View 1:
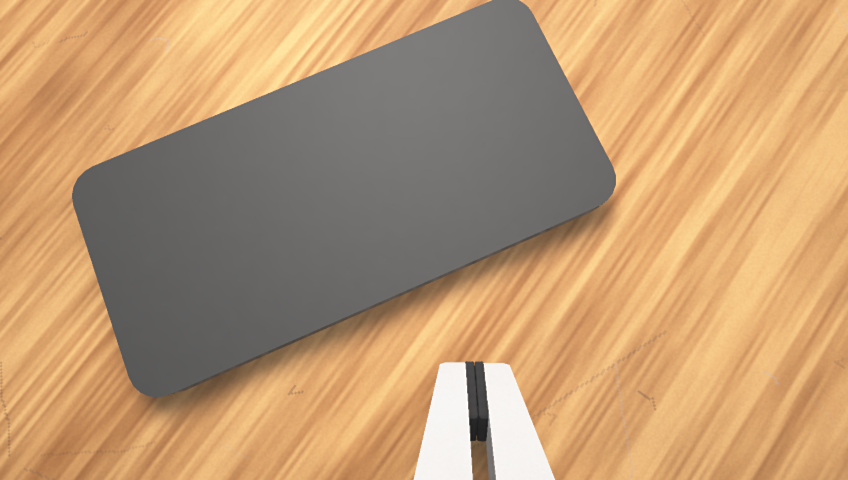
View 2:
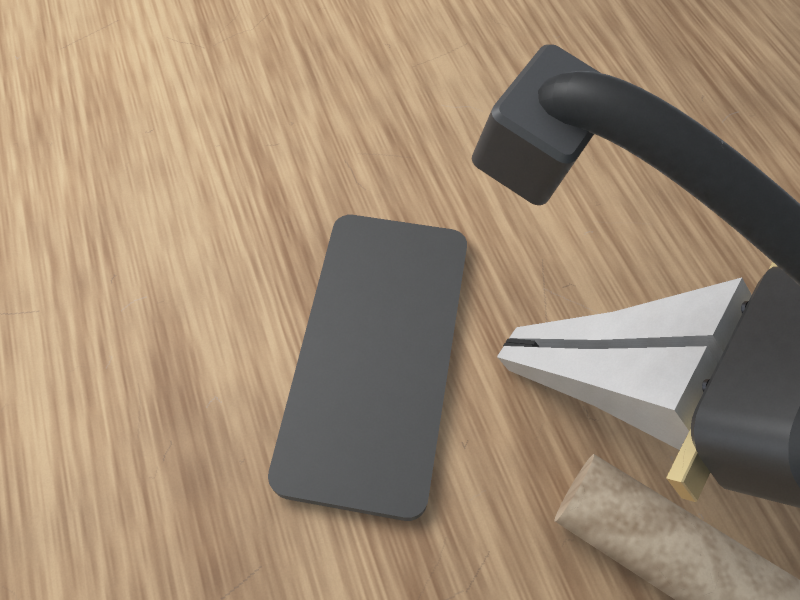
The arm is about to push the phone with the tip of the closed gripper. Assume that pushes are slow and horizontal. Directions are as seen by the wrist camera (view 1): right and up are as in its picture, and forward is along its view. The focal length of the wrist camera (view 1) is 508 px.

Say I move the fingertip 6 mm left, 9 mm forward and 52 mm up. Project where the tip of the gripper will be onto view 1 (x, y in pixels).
(451, 188)

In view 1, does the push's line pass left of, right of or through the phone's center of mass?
Right of it

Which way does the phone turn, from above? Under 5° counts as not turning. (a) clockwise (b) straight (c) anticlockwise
c

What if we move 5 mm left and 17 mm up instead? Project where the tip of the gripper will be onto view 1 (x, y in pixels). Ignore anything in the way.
(456, 310)
